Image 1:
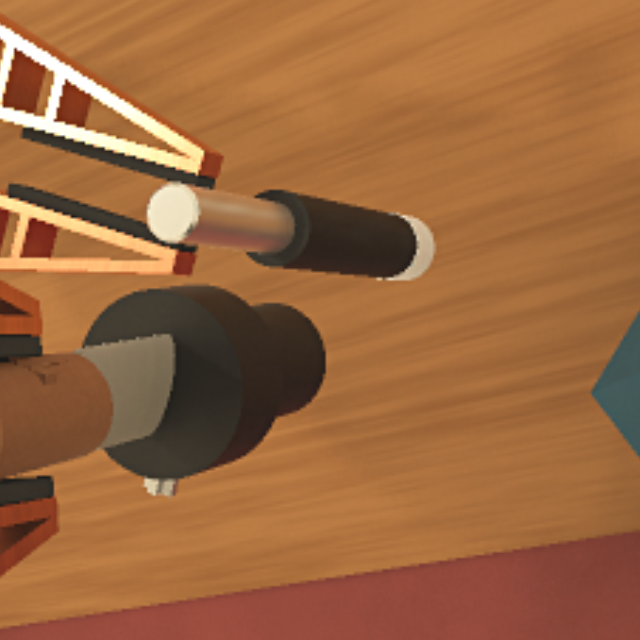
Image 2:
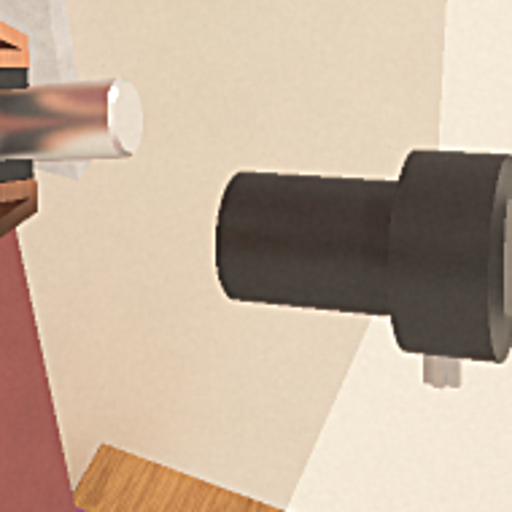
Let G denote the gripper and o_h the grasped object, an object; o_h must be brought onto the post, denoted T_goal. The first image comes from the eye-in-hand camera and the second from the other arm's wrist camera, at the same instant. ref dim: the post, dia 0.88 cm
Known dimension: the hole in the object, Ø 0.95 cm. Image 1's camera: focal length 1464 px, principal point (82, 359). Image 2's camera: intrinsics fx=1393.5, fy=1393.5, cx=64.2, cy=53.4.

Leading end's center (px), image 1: (274, 359)
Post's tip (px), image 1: (170, 212)
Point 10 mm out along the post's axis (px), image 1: (137, 206)
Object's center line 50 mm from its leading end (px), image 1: (72, 404)
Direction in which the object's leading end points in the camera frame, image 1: [0.55, -0.10, 0.83]
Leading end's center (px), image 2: (237, 235)
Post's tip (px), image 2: (129, 117)
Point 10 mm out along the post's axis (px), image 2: (216, 112)
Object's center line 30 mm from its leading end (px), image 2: (490, 256)
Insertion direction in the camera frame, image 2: [-0.90, 0.08, 0.43]
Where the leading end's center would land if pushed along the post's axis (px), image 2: (212, 235)
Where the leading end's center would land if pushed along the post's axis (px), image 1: (284, 358)
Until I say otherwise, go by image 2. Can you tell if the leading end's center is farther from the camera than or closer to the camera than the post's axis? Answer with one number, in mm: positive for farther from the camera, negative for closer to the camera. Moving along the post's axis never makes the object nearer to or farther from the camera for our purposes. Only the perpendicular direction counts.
24
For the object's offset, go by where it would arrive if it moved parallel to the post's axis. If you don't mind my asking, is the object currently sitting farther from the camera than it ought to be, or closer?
farther
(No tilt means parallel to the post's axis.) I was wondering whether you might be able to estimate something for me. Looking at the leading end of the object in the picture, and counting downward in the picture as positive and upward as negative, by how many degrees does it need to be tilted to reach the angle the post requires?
+6°
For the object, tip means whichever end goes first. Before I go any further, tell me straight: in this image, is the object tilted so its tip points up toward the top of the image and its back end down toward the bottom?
Yes
